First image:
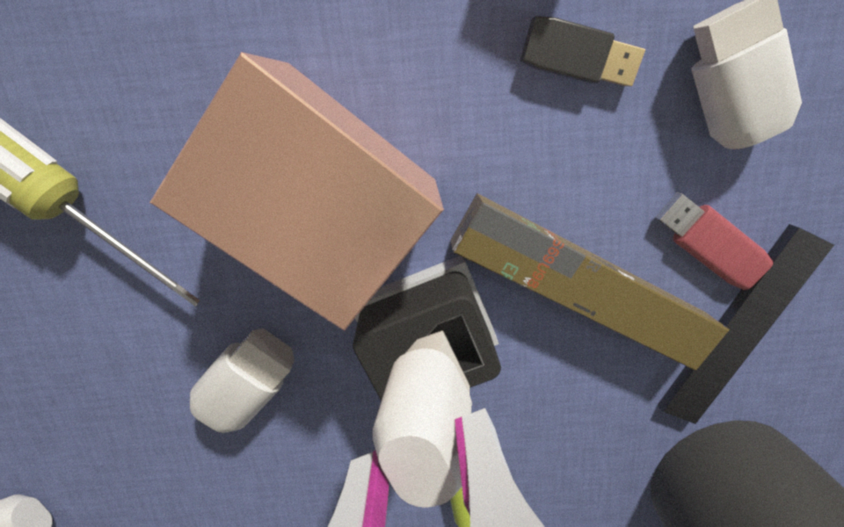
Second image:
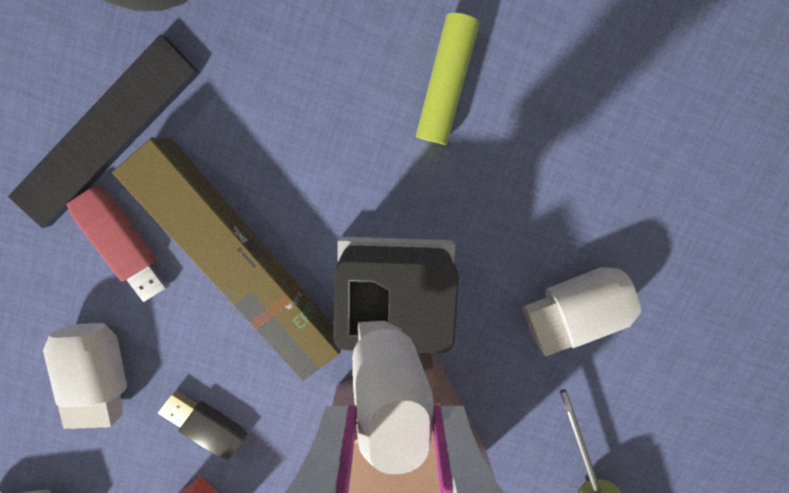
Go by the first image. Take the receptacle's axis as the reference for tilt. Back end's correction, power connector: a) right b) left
a

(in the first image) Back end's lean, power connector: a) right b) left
b

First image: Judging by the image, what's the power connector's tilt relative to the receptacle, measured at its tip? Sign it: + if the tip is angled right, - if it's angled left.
8°

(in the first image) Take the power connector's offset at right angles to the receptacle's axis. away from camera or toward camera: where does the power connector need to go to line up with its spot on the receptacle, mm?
away from camera, 5.5 mm

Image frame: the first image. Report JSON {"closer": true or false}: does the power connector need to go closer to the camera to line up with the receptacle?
{"closer": false}

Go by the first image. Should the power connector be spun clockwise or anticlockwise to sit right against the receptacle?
clockwise

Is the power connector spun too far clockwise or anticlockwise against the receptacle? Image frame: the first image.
anticlockwise

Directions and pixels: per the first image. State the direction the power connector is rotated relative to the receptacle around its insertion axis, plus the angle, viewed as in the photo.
counterclockwise, 2°

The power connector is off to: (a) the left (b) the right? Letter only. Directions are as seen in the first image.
a

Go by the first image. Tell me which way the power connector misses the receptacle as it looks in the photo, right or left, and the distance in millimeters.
Left, 6.5 millimeters
